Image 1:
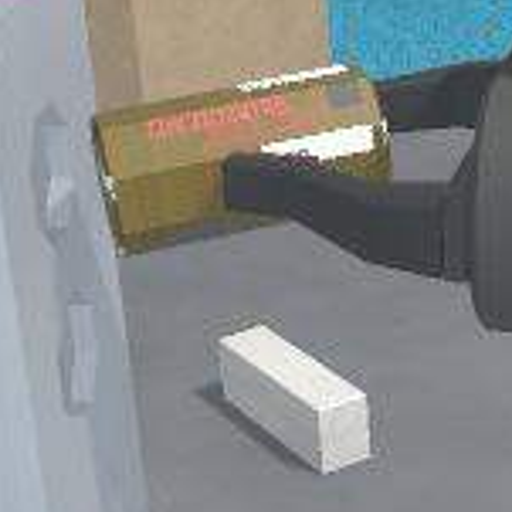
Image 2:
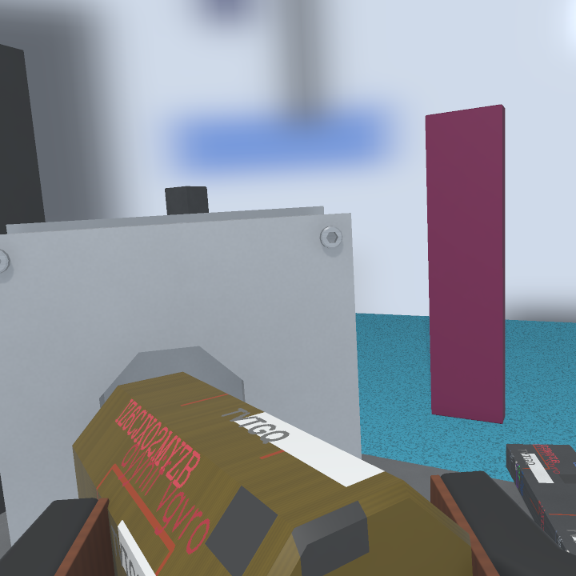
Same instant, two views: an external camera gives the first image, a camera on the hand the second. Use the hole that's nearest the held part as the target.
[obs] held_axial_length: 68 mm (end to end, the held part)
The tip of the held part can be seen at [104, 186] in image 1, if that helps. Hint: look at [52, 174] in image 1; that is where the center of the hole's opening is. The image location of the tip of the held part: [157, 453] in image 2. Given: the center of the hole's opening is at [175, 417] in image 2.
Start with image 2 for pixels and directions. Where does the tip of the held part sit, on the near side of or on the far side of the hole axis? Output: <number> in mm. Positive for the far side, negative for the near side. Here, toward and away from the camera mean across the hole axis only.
3
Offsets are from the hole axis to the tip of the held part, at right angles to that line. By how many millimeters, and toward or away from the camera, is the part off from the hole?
3 mm away from the camera.
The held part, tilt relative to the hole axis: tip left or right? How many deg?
20.0° left
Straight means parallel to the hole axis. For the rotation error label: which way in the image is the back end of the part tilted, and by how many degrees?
Right, 20.0°
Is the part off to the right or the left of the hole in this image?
The left
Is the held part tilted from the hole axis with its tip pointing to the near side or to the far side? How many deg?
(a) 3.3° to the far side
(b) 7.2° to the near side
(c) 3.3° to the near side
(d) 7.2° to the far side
d
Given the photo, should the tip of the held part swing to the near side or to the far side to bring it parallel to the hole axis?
near side
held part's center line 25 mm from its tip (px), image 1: [204, 166]
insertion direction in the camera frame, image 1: [-0.99, 0.02, 0.12]
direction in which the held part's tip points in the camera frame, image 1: [-0.96, 0.21, -0.19]
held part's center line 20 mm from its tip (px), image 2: [192, 487]
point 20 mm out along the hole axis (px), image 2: [173, 454]
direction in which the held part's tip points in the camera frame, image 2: [-0.53, -0.03, 0.85]
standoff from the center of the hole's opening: 14 mm
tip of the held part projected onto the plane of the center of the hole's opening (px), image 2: [161, 427]
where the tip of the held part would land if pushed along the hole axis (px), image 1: [49, 187]
